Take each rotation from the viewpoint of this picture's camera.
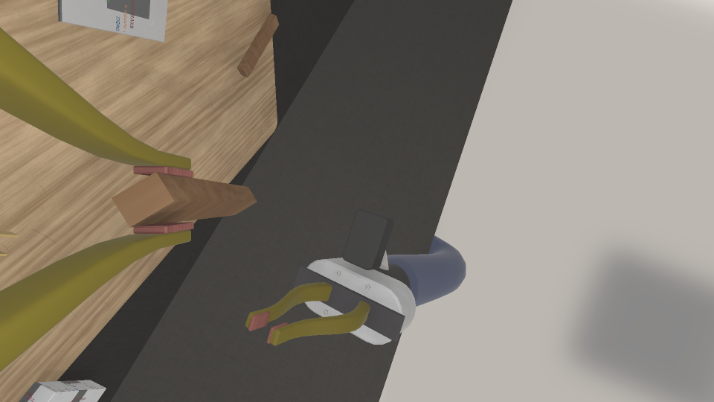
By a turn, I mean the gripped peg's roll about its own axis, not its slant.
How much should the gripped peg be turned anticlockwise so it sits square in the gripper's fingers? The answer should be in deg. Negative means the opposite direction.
-31.4
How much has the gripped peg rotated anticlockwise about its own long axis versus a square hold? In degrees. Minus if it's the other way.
+31.4
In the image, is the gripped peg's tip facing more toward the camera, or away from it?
away
